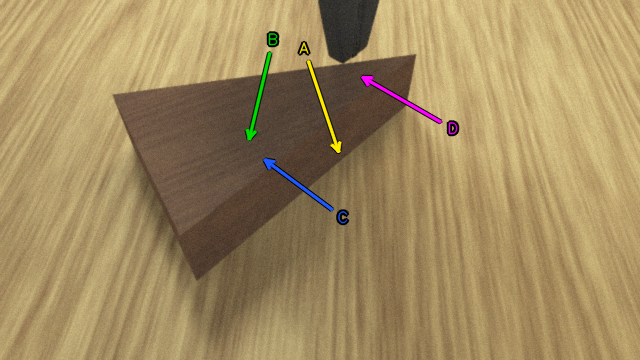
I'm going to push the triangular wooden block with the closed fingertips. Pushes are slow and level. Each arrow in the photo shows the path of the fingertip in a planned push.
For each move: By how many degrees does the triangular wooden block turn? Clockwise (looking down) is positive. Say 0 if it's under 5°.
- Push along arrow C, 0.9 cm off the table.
0
